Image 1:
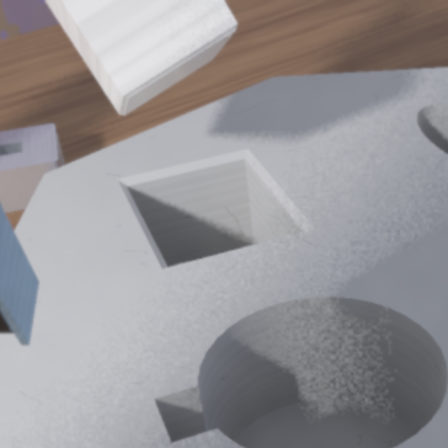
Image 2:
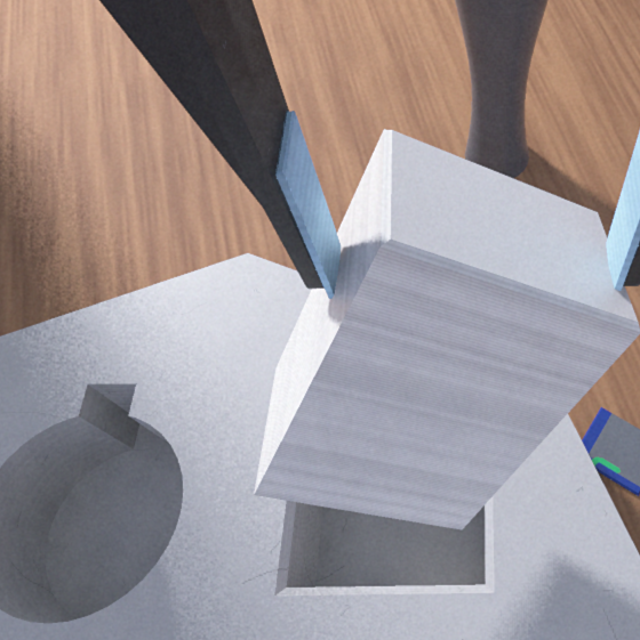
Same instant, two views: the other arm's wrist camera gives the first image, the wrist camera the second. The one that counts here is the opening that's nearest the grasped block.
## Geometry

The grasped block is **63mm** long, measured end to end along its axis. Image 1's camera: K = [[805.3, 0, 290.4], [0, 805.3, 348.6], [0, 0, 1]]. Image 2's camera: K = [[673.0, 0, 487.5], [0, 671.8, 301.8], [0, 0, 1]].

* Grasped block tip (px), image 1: [175, 77]
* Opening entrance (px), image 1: [209, 202]
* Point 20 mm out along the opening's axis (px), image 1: [200, 134]
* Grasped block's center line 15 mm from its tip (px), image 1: [140, 20]
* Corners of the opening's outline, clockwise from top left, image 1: [125, 180], [244, 152], [304, 226], [167, 262]
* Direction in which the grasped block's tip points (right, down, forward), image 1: [0.52, 0.81, 0.27]
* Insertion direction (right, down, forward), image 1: [0.06, 0.77, 0.64]
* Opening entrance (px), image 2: [389, 506]
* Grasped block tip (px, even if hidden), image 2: [365, 450]
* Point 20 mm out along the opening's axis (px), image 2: [378, 488]
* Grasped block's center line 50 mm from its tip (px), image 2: [472, 283]
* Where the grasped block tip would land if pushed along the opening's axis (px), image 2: [387, 489]
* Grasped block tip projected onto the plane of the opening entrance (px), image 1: [195, 207]

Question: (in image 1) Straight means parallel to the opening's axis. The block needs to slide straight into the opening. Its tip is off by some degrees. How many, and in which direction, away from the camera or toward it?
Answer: 24.5 degrees, toward the camera.

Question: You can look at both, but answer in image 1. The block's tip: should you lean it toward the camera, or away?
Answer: away

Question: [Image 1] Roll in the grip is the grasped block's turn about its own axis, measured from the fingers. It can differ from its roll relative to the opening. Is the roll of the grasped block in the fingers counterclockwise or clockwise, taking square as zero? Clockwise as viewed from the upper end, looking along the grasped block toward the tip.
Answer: Counterclockwise

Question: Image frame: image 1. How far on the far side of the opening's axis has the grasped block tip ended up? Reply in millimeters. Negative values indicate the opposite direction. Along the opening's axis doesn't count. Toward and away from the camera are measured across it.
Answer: -1.8

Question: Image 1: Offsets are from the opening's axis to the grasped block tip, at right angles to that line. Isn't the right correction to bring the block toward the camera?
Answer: No

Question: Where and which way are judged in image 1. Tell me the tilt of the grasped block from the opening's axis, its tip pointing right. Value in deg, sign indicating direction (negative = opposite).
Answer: 24.6

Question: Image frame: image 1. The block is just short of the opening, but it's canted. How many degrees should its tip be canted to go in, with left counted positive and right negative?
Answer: +24.6°

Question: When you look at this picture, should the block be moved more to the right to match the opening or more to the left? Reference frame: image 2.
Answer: right

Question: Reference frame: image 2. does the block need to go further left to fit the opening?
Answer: no
